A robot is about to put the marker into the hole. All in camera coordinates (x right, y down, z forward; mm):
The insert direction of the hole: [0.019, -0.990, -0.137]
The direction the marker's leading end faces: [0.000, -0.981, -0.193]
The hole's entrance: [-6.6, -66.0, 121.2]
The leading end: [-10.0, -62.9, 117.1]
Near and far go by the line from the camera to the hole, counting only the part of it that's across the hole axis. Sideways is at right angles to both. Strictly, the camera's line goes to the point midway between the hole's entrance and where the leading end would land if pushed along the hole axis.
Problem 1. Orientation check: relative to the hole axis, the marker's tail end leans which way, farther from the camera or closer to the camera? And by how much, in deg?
farther, 3 degrees

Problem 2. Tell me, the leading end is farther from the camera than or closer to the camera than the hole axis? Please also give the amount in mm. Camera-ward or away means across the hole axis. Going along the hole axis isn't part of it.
closer, 4.2 mm

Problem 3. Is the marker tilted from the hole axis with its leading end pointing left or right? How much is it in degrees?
left, 1 degree

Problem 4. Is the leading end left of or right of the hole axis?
left
